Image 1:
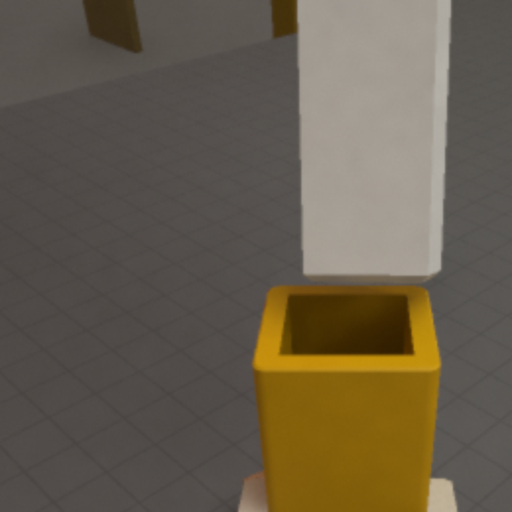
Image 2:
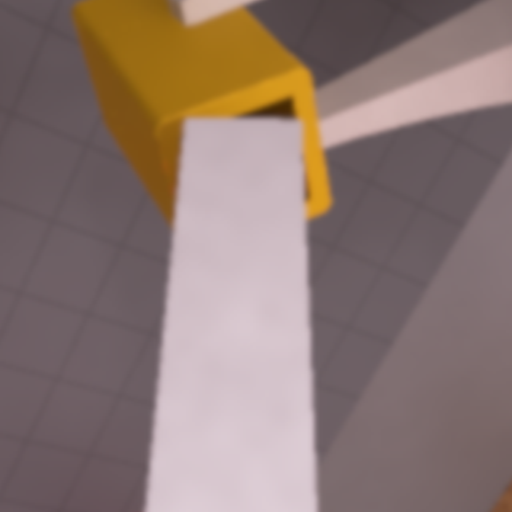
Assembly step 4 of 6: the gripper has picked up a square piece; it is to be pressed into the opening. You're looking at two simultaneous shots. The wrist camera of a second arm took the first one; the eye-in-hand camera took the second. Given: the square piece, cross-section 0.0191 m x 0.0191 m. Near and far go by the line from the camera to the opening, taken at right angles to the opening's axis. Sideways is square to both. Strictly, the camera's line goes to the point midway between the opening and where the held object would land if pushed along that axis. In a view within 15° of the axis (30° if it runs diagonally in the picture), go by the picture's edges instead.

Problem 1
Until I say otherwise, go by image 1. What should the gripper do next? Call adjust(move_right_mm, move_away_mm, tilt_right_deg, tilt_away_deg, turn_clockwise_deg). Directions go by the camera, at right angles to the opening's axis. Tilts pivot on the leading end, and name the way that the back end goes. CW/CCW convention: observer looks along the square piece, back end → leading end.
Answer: adjust(-4.7, -2.6, 0, -21, -12)
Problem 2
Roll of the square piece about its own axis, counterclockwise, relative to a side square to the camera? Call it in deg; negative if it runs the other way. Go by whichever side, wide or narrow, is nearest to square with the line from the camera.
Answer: -10.4
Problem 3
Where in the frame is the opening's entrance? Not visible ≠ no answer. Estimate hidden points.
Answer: [347, 322]
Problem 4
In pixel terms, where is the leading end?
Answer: [376, 279]
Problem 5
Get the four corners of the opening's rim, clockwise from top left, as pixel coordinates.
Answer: [288, 294], [406, 294], [414, 355], [278, 355]
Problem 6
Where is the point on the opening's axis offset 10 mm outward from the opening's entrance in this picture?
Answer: [346, 265]
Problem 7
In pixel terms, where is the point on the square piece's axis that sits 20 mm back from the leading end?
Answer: [377, 145]
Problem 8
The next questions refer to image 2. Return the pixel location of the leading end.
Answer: [242, 167]
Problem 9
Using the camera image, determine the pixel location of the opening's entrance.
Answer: [248, 170]
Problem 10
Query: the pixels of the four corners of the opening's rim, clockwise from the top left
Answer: [180, 137], [292, 94], [311, 200], [206, 240]
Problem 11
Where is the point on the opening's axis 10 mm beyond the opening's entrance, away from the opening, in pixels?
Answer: [268, 195]
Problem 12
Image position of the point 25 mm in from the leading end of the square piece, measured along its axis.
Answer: [240, 251]
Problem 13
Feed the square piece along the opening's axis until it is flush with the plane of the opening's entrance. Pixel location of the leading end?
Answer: [229, 151]
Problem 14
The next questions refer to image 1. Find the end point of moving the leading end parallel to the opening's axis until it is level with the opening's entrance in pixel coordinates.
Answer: [375, 315]
